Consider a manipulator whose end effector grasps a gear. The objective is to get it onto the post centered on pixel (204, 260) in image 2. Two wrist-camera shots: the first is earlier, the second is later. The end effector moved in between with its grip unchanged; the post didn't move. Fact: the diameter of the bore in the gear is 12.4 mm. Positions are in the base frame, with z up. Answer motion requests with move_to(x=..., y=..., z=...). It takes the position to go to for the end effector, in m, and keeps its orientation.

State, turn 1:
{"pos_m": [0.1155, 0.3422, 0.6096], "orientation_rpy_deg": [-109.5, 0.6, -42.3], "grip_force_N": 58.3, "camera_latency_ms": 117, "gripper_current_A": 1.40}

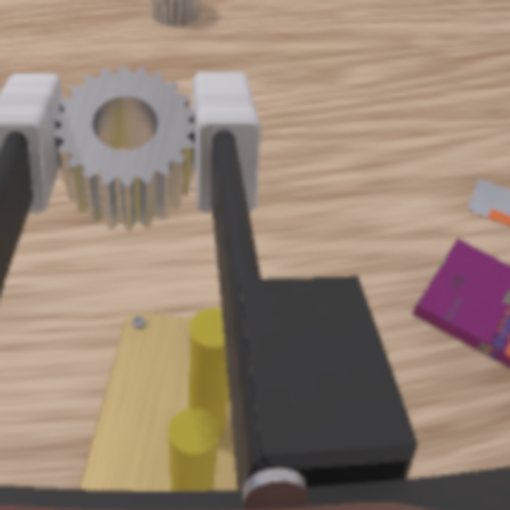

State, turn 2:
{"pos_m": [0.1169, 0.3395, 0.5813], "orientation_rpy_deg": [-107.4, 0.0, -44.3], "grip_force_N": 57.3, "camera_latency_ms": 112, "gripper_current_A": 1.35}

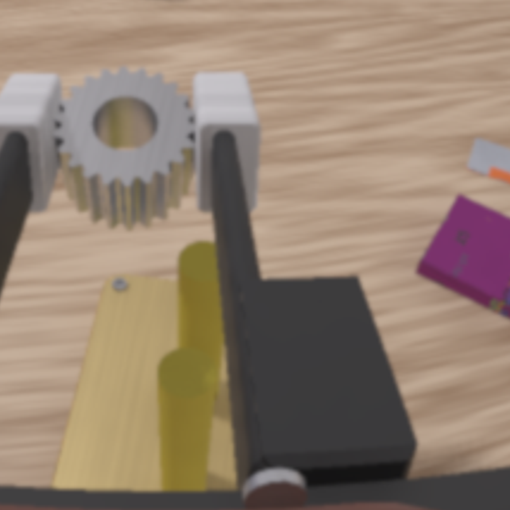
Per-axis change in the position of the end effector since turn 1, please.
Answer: [0.0014, -0.0027, -0.0283]
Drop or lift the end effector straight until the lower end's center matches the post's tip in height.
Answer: move_to(x=0.1169, y=0.3395, z=0.5565)
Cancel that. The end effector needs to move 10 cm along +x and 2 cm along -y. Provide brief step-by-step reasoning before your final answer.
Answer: Now at [0.1169, 0.3395, 0.5813]
Move by [0.1000, -0.0200, 0.0000]
x: 0.1169 + 0.1000 = 0.2169
y: 0.3395 - 0.0200 = 0.3195
z: 0.5813 + 0.0000 = 0.5813
=> move_to(x=0.2169, y=0.3195, z=0.5813)
